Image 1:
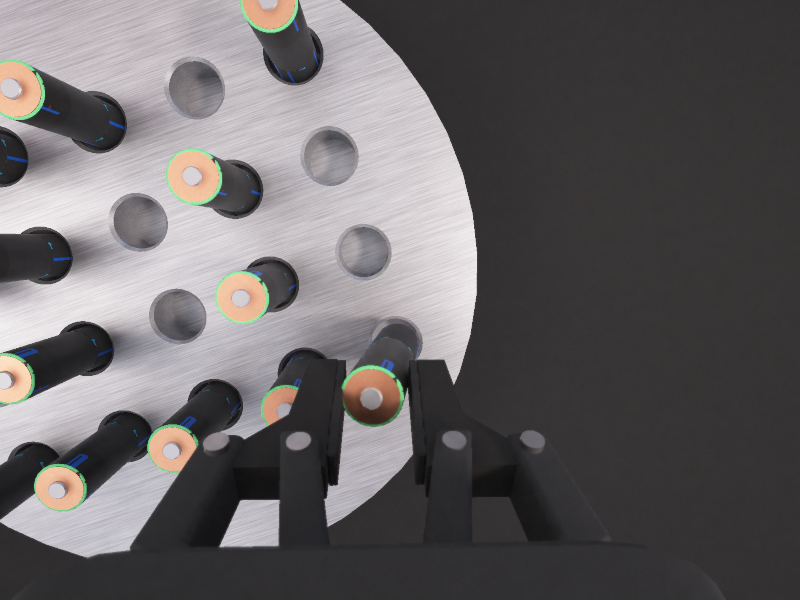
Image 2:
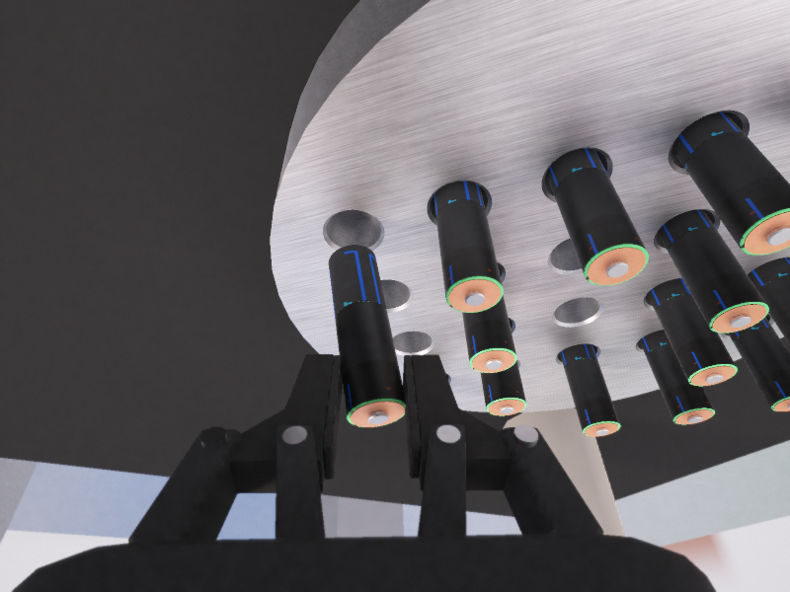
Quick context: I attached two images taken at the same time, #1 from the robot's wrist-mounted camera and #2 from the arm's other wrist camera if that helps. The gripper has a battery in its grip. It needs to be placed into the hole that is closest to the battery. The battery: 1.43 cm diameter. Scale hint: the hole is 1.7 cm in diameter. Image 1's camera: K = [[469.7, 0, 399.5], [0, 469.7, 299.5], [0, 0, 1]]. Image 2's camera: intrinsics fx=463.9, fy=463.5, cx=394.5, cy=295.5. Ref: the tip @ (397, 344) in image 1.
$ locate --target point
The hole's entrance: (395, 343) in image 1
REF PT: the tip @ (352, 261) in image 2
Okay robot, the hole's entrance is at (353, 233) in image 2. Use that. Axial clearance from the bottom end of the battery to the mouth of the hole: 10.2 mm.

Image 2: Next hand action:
Tilt the battery's rear end 9 deg left, pivoting on its tip. Move the battery 1.8 mm toward the camera. Then slide it straight in.

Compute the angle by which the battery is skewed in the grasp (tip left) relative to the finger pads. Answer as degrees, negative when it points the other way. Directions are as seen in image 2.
9
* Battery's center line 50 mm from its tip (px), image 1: (371, 397)
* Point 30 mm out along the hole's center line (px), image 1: (399, 366)
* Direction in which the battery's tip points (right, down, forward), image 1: [0.11, -0.14, 0.98]
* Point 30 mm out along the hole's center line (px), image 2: (350, 309)
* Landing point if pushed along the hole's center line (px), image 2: (353, 237)
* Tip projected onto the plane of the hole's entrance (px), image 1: (396, 338)
